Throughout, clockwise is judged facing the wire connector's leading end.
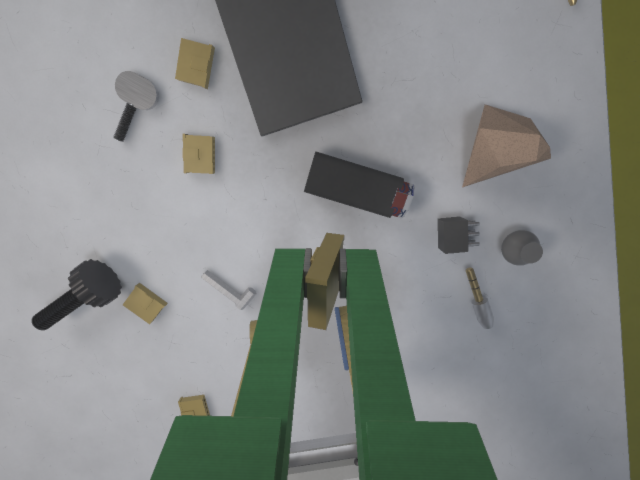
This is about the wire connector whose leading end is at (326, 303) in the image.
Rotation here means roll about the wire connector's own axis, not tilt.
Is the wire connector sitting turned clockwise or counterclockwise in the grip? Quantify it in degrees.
counterclockwise, 13 degrees
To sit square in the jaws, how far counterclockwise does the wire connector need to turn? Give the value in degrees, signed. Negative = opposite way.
-13
